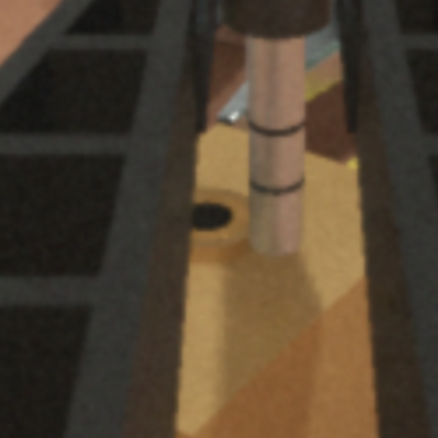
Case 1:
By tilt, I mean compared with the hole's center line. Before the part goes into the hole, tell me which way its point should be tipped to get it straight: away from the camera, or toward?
Toward

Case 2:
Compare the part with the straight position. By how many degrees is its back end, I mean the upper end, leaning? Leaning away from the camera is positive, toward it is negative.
-2°

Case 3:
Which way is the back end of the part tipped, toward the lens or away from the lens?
Toward the lens

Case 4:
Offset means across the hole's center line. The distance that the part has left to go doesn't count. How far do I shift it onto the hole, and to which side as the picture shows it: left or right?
8.2 mm to the left

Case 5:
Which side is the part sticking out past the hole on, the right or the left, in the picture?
right

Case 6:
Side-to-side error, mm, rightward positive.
8.2 mm

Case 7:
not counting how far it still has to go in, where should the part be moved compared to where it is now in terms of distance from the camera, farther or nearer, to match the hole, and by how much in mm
farther, 9.7 mm

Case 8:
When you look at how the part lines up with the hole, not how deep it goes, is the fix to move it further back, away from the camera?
Yes

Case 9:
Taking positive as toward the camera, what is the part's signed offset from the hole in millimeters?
+9.7 mm
